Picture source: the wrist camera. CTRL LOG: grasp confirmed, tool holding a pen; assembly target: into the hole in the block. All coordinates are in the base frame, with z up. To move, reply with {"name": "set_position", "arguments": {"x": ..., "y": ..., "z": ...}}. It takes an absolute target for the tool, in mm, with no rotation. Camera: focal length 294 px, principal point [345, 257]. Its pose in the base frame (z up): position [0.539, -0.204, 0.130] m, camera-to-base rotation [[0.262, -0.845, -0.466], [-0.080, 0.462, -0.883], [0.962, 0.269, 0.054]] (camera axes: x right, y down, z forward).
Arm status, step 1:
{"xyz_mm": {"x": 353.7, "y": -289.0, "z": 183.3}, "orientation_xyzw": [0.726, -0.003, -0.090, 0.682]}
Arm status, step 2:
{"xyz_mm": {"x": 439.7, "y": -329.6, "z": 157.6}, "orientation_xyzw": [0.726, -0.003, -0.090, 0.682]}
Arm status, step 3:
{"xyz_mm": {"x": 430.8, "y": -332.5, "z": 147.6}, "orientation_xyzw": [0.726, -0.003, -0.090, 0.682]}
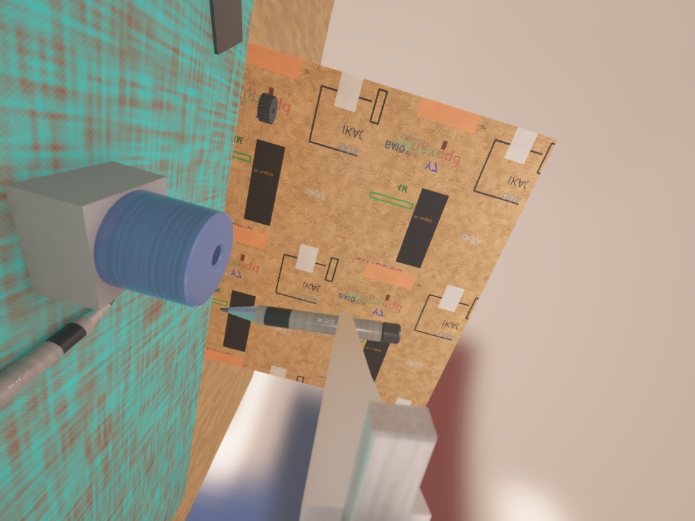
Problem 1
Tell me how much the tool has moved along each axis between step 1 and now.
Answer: {"x": 77.1, "y": -43.5, "z": -35.7}
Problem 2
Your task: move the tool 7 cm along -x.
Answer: {"name": "set_position", "arguments": {"x": 360.8, "y": -332.5, "z": 147.6}}
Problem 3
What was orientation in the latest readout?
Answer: [0.726, -0.003, -0.090, 0.682]
